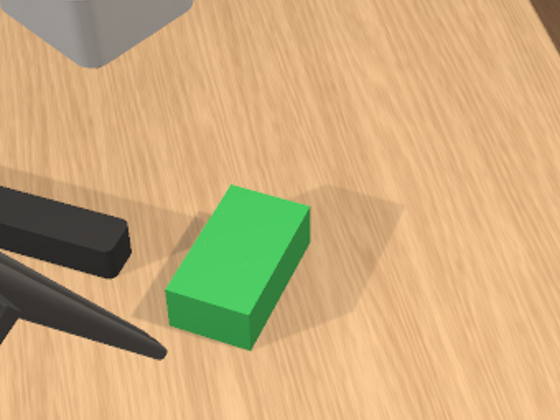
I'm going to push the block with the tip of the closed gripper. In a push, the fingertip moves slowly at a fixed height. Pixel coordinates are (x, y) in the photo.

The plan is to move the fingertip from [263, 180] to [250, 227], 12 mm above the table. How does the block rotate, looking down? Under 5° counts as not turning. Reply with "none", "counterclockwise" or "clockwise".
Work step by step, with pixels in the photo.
In the photo, it goes mostly down.
The center of mass is at [240, 265].
The push's line passes through the center of mass.
Pushing down, through the center of mass, slides it with almost no turn.
Answer: none
